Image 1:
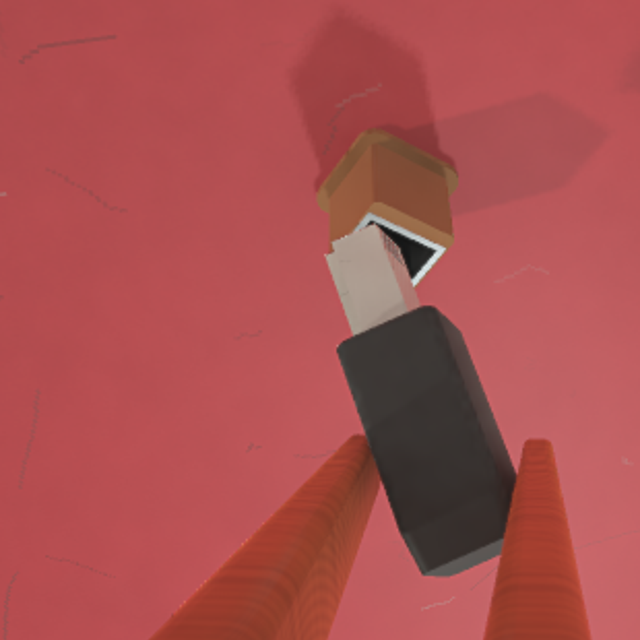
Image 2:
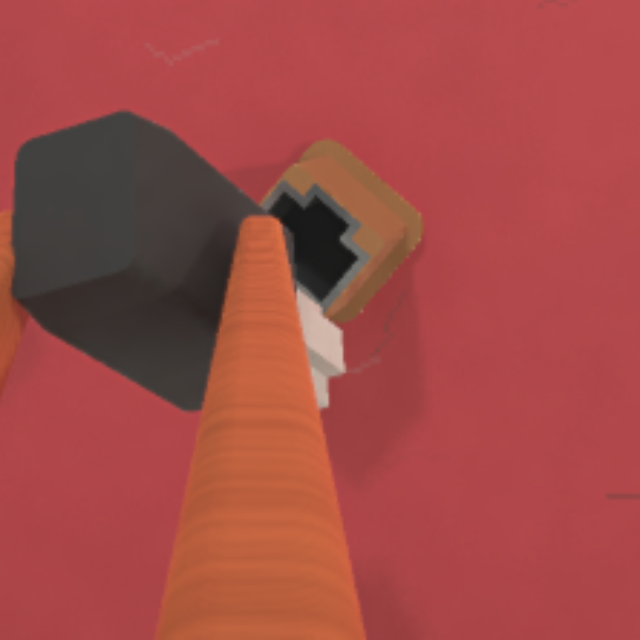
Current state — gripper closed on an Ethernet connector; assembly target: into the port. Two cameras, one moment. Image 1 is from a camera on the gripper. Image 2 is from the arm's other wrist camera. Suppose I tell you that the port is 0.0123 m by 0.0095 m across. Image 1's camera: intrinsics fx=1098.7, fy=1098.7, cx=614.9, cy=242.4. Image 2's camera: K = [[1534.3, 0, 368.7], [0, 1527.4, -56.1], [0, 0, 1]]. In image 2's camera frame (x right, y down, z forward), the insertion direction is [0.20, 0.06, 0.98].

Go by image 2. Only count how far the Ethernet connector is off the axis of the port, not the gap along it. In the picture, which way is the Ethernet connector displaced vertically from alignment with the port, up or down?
Down
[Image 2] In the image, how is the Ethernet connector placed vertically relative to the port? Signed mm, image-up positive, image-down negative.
-11.6 mm
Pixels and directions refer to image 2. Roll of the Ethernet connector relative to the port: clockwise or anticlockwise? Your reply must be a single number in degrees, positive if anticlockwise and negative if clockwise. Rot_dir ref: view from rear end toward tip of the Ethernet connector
-35
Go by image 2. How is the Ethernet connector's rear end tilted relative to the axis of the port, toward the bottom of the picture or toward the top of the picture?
up
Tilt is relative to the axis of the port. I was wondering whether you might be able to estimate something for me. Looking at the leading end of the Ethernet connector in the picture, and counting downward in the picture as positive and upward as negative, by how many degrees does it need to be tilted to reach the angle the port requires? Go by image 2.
-28°
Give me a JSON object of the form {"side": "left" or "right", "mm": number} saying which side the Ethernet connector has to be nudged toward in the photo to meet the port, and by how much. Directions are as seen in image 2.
{"side": "left", "mm": 2.7}
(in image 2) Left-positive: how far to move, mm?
2.7 mm
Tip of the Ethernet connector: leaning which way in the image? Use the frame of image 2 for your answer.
Right
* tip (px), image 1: [365, 244]
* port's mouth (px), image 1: [392, 250]
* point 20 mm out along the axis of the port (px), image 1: [397, 337]
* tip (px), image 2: [299, 363]
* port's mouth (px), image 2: [303, 246]
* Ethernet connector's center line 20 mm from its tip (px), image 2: [215, 303]
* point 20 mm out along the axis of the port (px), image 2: [258, 269]
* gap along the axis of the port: 12.0 mm
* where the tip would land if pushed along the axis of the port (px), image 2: [324, 343]
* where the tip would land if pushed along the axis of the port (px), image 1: [364, 194]
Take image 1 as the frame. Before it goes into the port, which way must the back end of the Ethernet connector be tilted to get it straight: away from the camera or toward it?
The back end must be tilted 27° toward the camera.
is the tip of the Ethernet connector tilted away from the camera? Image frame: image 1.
no
